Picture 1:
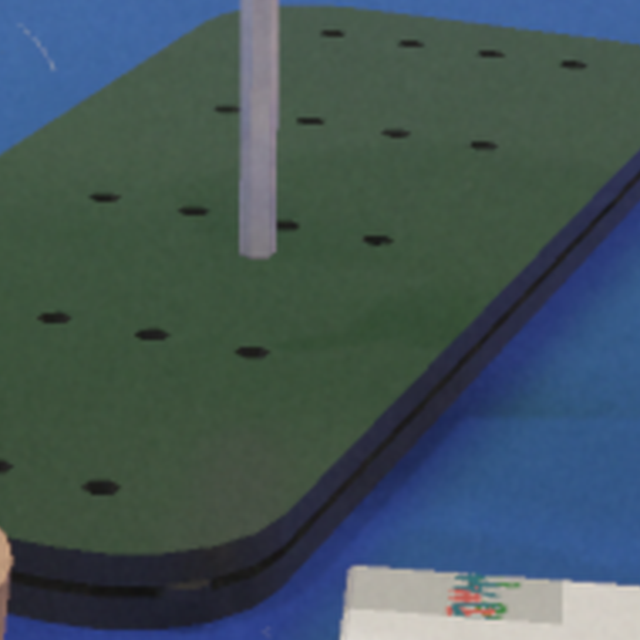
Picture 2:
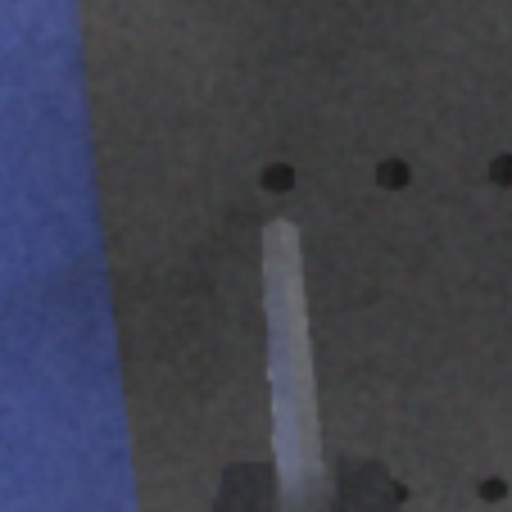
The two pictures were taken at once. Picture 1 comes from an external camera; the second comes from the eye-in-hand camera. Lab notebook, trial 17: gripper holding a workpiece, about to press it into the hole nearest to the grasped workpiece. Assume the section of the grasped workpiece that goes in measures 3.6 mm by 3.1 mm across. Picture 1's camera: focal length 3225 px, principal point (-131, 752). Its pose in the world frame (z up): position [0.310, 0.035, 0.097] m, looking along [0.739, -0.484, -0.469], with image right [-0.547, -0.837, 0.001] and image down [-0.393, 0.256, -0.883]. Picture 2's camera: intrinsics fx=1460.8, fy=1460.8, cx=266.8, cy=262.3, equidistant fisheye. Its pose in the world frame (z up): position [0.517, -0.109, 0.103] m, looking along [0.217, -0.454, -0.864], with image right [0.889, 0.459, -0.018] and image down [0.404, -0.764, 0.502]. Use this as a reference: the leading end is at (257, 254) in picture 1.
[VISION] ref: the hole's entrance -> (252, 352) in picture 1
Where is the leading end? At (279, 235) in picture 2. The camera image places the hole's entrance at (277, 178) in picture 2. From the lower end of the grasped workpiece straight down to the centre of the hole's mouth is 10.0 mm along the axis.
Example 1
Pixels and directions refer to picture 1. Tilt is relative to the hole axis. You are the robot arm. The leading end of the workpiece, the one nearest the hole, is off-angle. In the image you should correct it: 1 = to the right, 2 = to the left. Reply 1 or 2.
2

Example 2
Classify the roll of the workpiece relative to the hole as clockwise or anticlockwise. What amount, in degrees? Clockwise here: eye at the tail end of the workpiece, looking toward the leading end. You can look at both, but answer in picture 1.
Can't tell exactly from this view: probably between 9° clockwise and 22° anticlockwise. I'd look again from closer, or from another side.

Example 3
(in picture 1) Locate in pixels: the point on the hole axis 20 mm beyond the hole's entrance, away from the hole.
(264, 159)

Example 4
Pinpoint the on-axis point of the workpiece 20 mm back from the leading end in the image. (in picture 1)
(259, 55)

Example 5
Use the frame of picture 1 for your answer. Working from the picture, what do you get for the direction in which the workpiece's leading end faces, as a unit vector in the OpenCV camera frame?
[0.05, 0.89, 0.45]

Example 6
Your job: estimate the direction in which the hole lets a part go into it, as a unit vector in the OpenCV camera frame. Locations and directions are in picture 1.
[0.00, 0.88, 0.47]

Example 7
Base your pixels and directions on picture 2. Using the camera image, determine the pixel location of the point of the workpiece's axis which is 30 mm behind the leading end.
(297, 439)

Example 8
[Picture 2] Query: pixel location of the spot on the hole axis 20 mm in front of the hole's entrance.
(274, 288)

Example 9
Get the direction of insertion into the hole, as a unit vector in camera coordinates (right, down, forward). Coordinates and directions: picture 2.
[0.02, -0.50, 0.86]

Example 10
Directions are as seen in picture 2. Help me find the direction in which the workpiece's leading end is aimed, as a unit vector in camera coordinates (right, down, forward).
[-0.03, -0.50, 0.87]

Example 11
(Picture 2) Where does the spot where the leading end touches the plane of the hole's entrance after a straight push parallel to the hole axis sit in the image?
(280, 183)

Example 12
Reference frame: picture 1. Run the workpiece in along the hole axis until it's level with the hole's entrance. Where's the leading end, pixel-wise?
(252, 350)
